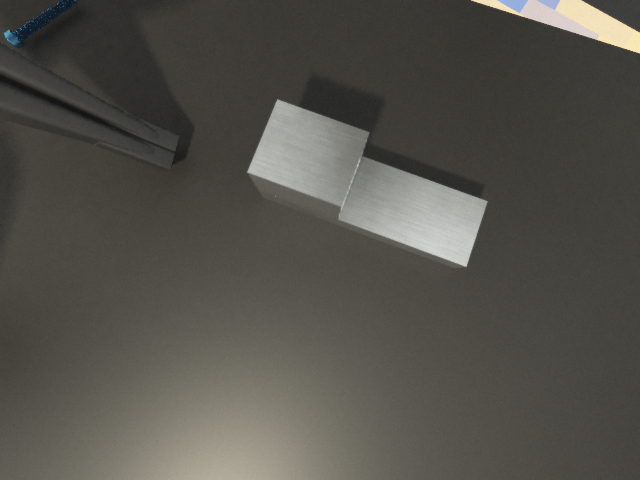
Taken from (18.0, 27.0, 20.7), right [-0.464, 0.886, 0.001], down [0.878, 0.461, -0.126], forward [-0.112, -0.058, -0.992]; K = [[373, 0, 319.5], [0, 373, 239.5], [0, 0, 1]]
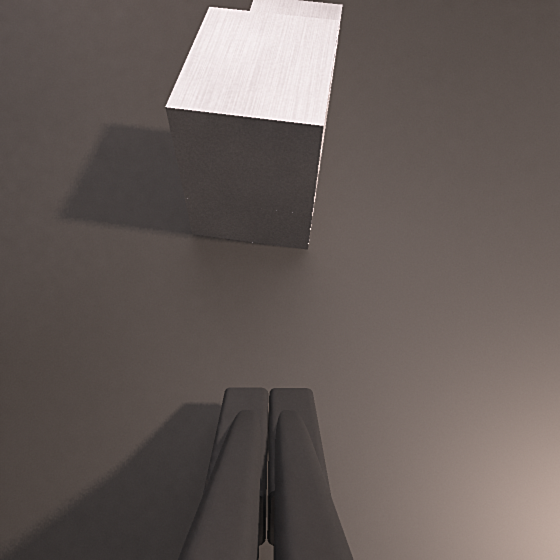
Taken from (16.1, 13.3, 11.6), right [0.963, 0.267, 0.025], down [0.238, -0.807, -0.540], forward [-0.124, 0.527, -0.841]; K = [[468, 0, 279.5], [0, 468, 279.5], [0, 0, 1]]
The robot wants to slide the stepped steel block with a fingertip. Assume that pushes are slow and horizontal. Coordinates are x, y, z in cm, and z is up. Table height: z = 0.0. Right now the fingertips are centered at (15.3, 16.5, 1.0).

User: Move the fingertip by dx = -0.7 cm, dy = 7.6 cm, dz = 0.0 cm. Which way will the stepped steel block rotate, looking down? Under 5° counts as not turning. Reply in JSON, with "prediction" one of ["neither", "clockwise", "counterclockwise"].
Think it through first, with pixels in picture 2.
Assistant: The push goes from (268, 407) to (313, 173).
In picture 2, it goes mostly up.
The center of mass is at (271, 106). Projected to the push's height, it's at (271, 127).
The push's line passes right of the center of mass.
Pushing up, right of the center of mass, turns it counterclockwise.
Answer: {"prediction": "counterclockwise"}

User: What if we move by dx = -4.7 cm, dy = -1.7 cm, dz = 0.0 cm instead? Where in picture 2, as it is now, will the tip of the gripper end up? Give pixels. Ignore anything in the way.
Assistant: (46, 421)

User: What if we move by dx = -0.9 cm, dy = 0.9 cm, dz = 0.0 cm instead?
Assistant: (244, 363)
